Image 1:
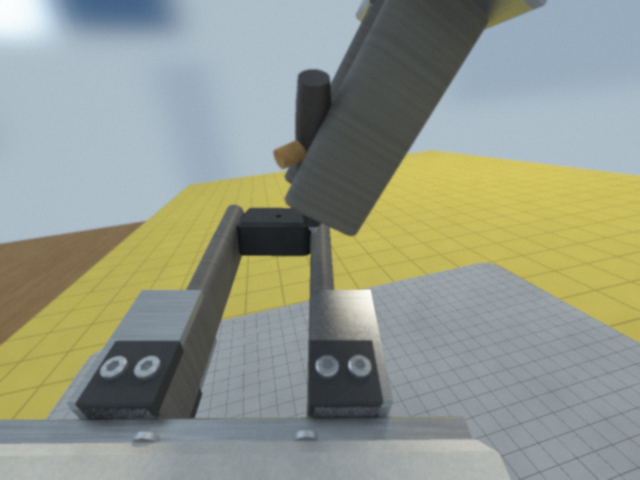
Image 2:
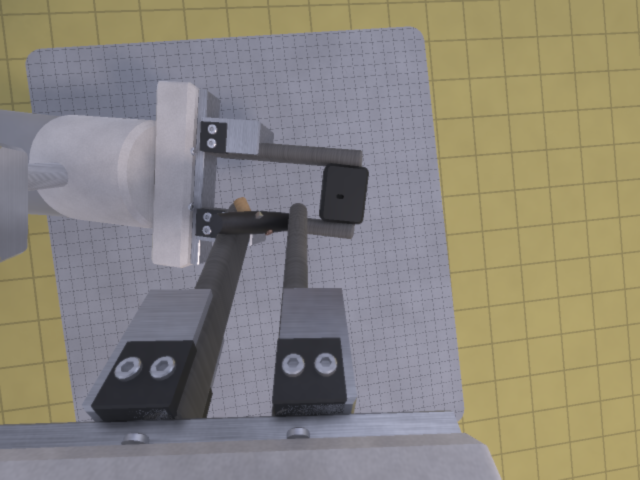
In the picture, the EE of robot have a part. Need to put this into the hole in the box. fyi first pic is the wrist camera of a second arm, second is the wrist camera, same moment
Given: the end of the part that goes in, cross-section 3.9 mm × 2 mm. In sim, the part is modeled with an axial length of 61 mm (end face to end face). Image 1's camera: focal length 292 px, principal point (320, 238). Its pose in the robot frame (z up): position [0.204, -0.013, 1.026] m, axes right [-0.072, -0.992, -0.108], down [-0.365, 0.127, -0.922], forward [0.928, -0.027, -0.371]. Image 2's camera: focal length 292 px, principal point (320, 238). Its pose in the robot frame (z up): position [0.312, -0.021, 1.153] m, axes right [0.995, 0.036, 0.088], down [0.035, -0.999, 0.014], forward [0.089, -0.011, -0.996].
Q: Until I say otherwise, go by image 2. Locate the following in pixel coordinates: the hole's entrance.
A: (340, 196)

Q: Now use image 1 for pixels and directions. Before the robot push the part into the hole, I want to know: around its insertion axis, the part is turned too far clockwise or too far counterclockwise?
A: Too far counterclockwise

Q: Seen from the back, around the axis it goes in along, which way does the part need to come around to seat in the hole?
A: Clockwise

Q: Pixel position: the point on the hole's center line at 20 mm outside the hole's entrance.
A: (276, 173)

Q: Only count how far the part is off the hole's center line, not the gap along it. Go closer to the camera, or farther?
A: Farther.

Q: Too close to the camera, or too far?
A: Too close.

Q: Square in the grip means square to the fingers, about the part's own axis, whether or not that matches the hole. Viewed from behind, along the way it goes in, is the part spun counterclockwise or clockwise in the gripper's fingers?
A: counterclockwise

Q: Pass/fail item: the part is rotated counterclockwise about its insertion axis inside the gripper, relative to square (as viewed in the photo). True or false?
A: True

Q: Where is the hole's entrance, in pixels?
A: (278, 216)

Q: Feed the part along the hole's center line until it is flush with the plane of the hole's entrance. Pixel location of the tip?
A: (312, 232)

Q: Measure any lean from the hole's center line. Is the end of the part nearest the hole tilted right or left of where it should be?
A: right

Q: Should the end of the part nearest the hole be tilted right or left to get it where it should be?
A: left

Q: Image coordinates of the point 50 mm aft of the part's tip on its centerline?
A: (313, 120)

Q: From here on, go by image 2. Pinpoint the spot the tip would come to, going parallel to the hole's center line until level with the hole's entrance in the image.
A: (301, 221)

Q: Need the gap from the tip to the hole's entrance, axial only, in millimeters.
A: 1.1 mm

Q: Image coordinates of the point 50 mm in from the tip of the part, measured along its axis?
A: (236, 223)

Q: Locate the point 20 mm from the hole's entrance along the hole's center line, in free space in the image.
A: (345, 196)

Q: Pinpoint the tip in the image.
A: (301, 221)

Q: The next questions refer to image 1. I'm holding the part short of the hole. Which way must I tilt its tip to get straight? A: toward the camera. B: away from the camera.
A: A

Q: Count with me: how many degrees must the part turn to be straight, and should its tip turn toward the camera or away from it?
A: 33.5 degrees, toward the camera.

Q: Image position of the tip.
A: (312, 229)

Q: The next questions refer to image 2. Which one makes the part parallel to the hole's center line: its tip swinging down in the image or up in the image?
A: up

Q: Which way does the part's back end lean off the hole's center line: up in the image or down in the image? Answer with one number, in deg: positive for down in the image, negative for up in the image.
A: -2.8
